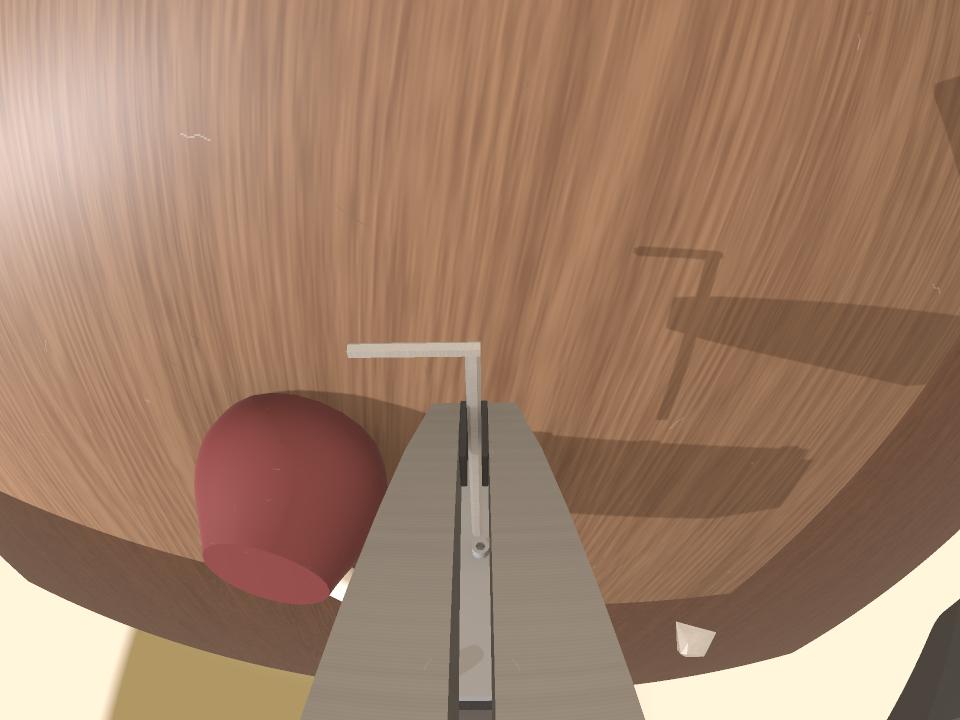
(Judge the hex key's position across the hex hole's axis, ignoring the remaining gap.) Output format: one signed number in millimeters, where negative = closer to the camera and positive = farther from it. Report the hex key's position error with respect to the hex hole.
-2.3
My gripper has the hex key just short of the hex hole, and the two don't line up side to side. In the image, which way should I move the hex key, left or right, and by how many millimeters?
Right, 0.8 mm
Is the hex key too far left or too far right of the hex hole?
left
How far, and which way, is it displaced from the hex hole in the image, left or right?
0.8 mm left
